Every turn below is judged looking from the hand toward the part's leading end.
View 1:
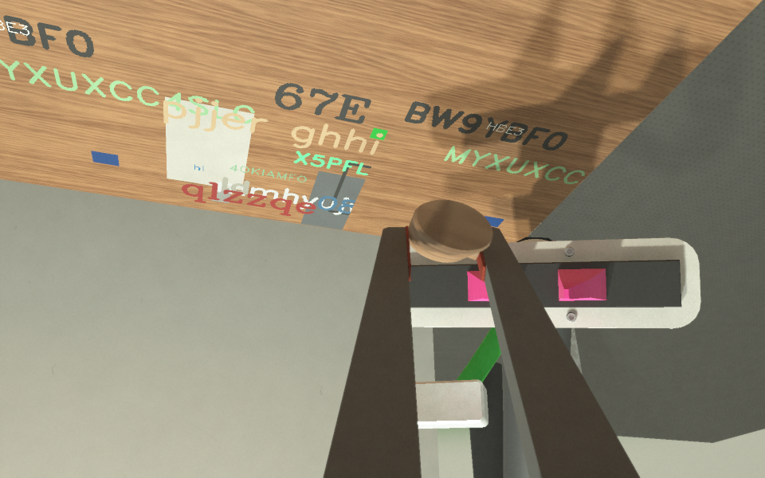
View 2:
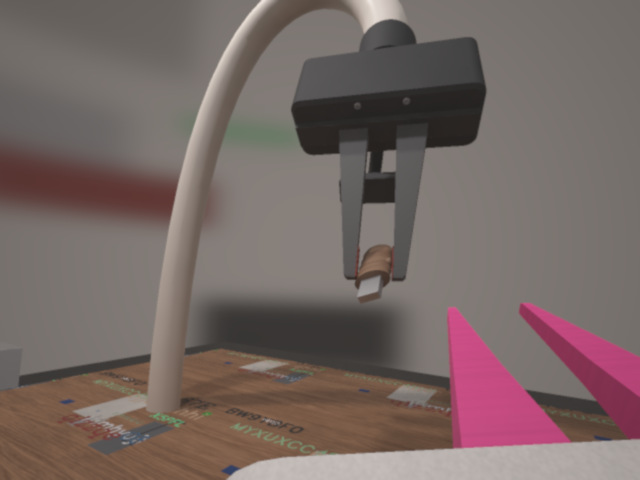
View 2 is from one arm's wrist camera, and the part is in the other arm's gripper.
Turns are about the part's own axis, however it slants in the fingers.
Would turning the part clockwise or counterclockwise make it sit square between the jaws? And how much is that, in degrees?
20 degrees counterclockwise
